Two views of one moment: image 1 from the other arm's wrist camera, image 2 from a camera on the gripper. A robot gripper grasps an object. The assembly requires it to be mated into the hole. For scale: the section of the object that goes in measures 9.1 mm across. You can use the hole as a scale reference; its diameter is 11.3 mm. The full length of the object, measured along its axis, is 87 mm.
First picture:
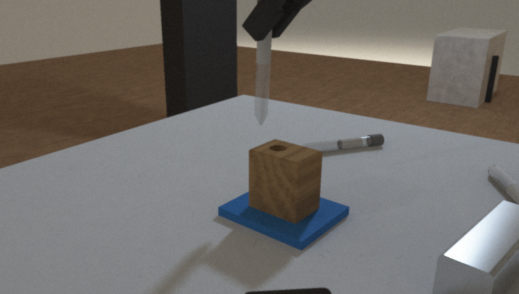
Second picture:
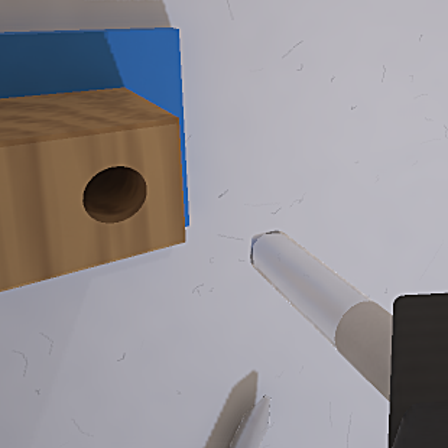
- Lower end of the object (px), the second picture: x=256, y=239
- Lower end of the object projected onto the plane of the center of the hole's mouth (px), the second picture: x=242, y=227
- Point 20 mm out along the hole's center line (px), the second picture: x=148, y=230
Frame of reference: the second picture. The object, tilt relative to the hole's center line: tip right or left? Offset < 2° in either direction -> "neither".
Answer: Right
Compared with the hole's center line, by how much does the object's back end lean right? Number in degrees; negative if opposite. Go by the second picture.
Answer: -4
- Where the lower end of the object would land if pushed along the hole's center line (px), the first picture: x=260, y=134
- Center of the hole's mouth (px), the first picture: x=278, y=148
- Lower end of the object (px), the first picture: x=260, y=124
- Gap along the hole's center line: 7.2 mm
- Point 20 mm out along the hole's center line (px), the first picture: x=278, y=117
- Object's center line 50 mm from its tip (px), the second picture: x=385, y=351
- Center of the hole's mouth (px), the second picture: x=115, y=194
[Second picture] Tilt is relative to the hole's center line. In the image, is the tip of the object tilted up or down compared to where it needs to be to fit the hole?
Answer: down
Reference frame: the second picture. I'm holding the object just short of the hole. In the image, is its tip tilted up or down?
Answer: Down
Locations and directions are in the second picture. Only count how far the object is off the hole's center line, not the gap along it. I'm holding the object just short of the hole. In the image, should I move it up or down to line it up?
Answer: up
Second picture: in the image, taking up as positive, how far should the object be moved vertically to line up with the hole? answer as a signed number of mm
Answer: +14.8 mm
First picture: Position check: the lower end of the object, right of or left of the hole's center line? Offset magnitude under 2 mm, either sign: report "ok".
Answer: Left
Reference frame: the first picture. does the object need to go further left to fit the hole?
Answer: no
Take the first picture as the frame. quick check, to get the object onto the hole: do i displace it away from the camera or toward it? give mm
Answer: toward the camera, 26.2 mm
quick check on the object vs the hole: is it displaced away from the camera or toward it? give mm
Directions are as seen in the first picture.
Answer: away from the camera, 26.2 mm
